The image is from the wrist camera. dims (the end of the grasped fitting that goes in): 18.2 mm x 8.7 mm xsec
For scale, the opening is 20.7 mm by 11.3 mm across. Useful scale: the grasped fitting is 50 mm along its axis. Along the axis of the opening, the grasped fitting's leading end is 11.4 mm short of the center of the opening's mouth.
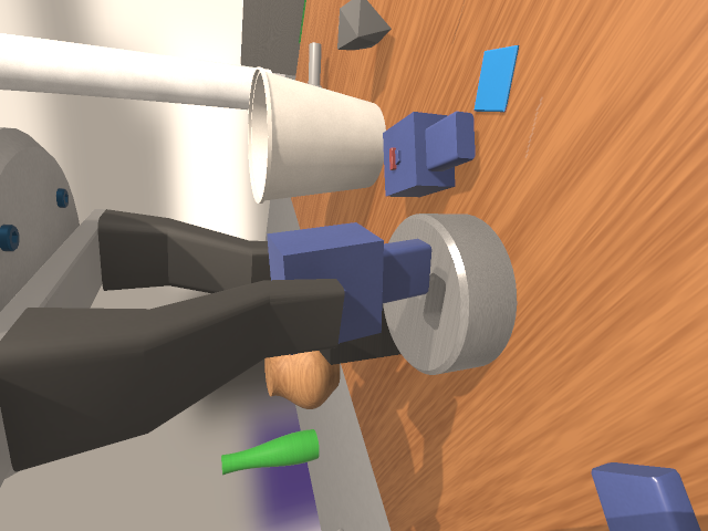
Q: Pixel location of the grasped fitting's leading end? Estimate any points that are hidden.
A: (423, 266)
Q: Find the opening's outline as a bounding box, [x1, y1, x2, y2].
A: [422, 270, 447, 333]
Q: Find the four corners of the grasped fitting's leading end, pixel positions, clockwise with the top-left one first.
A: (418, 238), (432, 246), (428, 294), (415, 284)
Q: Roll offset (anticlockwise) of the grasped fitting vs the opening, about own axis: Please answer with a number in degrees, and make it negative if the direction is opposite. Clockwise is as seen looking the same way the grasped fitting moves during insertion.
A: 0
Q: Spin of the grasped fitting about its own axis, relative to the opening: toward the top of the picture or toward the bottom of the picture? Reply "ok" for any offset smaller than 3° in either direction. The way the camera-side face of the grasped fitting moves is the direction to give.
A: ok
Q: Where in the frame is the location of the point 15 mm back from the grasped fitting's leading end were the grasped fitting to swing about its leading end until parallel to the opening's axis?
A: (383, 268)
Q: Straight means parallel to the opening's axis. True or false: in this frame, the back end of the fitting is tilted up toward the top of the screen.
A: False
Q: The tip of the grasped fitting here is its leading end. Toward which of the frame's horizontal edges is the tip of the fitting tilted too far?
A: Toward the top edge
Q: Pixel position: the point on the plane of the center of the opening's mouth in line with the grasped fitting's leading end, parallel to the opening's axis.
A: (451, 264)
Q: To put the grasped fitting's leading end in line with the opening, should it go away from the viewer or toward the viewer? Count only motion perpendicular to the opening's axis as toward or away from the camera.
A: Away
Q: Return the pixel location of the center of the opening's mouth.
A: (434, 301)
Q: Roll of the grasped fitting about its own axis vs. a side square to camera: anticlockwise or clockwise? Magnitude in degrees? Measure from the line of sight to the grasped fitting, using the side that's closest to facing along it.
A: 27° clockwise
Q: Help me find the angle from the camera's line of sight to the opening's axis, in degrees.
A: 57
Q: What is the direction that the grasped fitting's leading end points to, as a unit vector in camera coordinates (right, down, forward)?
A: [0.91, -0.16, 0.38]
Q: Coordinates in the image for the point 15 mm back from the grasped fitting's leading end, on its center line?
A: (384, 273)
